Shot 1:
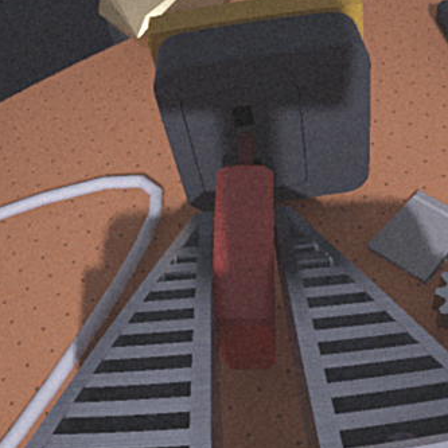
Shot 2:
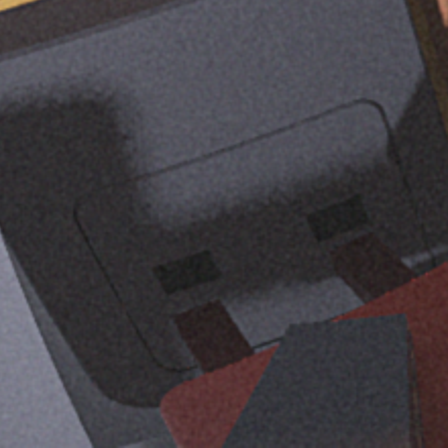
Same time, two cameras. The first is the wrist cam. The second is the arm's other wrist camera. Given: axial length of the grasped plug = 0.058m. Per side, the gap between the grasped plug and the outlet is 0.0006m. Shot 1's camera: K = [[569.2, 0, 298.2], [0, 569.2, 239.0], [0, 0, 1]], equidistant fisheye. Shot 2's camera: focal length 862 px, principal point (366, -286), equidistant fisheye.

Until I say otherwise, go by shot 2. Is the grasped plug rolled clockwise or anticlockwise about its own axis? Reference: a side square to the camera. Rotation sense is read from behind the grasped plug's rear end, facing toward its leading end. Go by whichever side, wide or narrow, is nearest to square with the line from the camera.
clockwise
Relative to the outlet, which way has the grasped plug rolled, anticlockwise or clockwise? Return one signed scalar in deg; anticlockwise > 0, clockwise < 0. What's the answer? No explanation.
-5
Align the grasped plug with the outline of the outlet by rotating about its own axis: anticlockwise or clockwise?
anticlockwise
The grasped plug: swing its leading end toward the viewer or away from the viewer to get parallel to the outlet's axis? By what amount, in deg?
5 degrees away
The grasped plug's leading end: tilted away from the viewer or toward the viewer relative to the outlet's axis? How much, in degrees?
5 degrees toward
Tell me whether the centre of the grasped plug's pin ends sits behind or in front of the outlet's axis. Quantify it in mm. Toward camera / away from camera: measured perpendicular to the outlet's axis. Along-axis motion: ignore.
0 mm
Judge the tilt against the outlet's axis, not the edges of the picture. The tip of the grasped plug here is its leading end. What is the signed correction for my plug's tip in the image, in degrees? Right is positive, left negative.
11°
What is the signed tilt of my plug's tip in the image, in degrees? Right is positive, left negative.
-11°
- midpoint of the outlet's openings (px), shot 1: (248, 144)
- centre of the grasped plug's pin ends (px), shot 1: (248, 160)
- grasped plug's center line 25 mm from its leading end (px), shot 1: (247, 234)
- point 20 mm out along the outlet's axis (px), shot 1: (252, 190)
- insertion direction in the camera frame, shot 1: [-0.12, -0.77, 0.62]
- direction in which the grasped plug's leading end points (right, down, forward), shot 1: [-0.03, -0.89, 0.46]
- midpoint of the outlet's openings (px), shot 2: (265, 248)
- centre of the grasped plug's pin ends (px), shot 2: (276, 283)
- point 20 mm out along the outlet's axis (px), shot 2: (300, 338)
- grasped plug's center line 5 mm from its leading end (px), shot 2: (293, 305)
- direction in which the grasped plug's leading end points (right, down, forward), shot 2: [-0.50, -0.04, 0.87]
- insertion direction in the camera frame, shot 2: [-0.30, 0.00, 0.95]
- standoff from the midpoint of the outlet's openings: 8 mm
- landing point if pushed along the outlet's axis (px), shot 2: (264, 251)
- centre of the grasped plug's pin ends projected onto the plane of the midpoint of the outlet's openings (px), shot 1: (246, 143)
